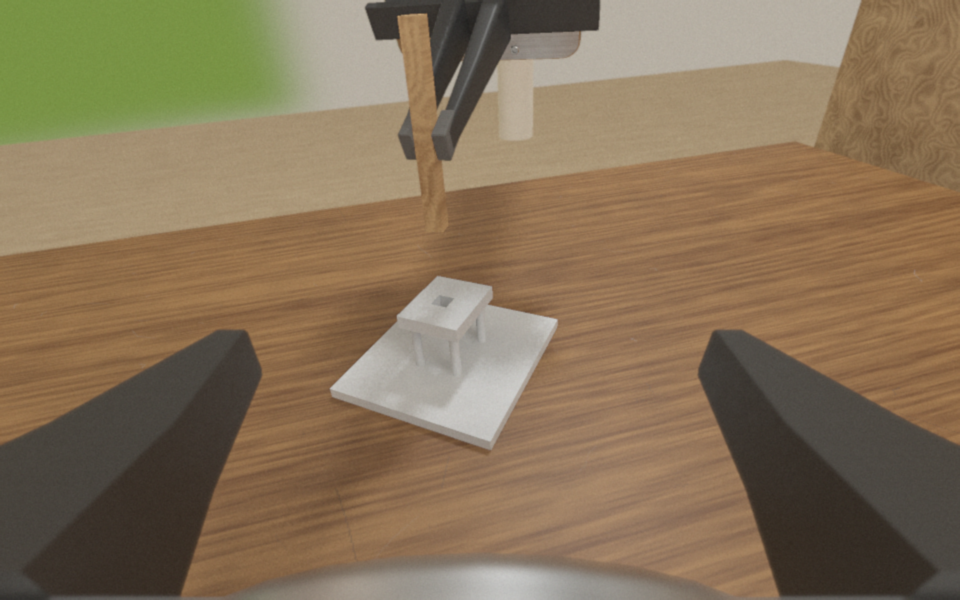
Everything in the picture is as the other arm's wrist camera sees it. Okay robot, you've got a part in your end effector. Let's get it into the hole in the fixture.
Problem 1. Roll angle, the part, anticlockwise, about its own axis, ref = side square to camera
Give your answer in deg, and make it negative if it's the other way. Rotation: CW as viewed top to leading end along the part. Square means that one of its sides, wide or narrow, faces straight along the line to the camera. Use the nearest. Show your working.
Across its leading end, its midline runs from (428, 227) to (445, 228)
Square to the camera, that would run from (428, 229) to (446, 227)
So it's rolled about 22° clockwise
Final answer: -22

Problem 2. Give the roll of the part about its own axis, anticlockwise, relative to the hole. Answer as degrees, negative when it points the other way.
+10

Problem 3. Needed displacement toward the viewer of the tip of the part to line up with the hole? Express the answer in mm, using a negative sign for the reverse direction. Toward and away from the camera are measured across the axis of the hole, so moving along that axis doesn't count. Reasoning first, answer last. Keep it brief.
Leading end at (437, 228), hole at (442, 301)
Gap along the axis ≈ 39.6 mm
Pushed straight in, it lands at (445, 299)
Its miss has a component of 1.6 px away from the viewer
Scale that way ≈ 1.06 px/mm
Offset = 1.6 / 1.06 = 1.5 mm
Final answer: +1.5

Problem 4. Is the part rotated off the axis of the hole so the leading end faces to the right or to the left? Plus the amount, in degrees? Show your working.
Leading end at (437, 228)
50 mm back along its center line: (424, 116)
If it were straight, that would be at (424, 116)
The difference has a component of 0.0 px to the left
At about 2.44 px/mm, that's 0.0 / 2.44 = 0.0 mm
Its top leans asin(0.0 / 50) = 0° that way
Final answer: 0 degrees
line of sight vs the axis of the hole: 57 degrees
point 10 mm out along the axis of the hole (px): (440, 284)
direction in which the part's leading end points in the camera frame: [0.06, 0.84, 0.55]
